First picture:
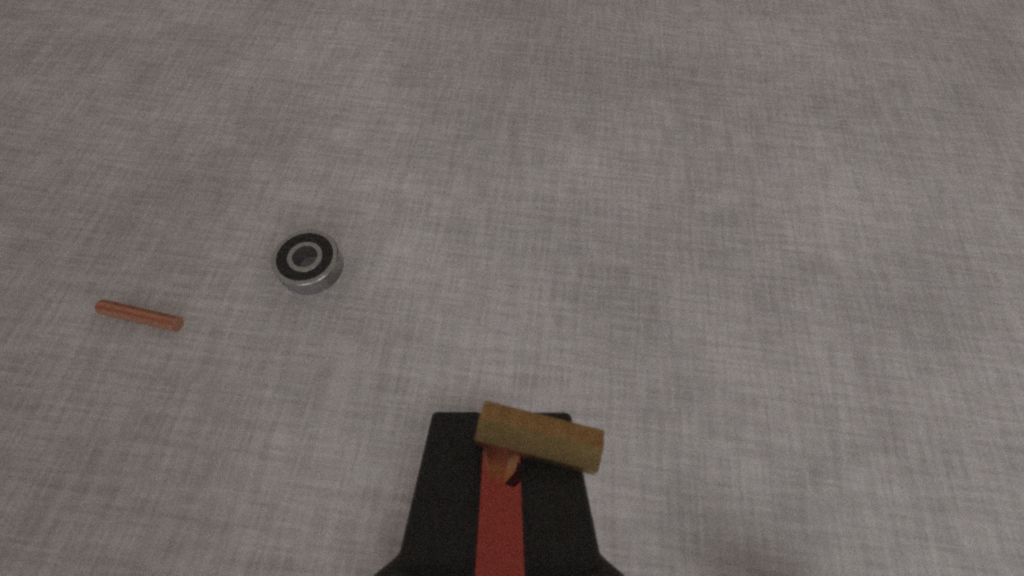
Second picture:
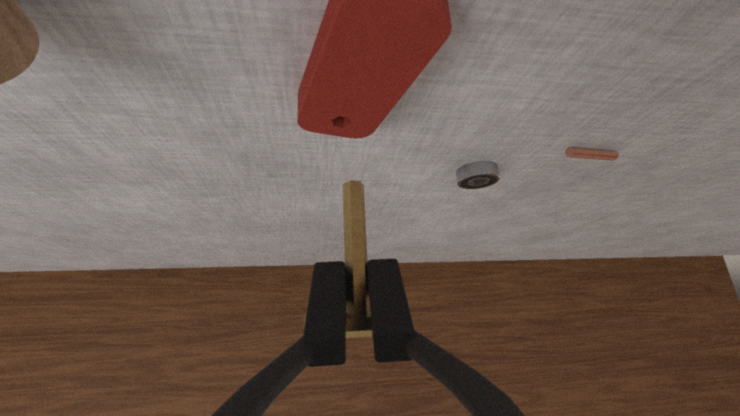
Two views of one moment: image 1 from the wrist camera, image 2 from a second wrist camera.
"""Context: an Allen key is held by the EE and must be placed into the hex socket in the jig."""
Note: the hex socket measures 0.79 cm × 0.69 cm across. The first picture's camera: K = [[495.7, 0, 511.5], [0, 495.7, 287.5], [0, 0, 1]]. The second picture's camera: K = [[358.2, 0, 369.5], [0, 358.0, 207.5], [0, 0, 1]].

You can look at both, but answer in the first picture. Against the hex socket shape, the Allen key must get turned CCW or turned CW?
CW

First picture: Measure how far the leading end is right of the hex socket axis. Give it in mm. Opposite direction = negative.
-3.4

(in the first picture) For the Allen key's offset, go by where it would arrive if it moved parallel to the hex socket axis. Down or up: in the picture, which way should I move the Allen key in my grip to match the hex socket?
up
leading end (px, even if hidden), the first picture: (500, 467)
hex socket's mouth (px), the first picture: (511, 473)
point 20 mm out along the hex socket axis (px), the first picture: (513, 462)
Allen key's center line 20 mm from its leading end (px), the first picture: (500, 454)
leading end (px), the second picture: (353, 183)
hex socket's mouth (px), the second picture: (341, 122)
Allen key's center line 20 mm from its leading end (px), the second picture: (355, 242)
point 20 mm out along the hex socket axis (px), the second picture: (343, 172)
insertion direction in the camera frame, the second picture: [-0.05, -0.95, 0.31]
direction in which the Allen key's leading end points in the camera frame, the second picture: [-0.05, -0.95, 0.31]
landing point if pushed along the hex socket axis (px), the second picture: (350, 118)
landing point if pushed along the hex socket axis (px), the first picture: (499, 480)

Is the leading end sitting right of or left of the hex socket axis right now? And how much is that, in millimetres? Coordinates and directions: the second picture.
3.3 mm right

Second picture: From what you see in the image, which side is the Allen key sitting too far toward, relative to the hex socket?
The right
